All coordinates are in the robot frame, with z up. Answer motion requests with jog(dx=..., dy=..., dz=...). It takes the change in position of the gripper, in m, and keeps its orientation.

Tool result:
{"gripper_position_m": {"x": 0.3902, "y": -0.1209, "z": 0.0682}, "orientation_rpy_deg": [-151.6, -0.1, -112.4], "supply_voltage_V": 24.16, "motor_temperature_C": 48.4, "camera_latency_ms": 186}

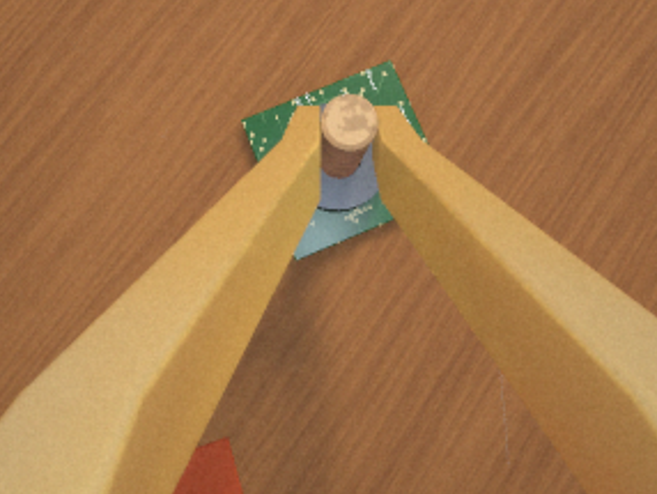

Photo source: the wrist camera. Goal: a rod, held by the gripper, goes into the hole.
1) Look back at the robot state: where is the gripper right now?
{"x": 0.3902, "y": -0.1209, "z": 0.0682}

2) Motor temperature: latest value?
48.4 C
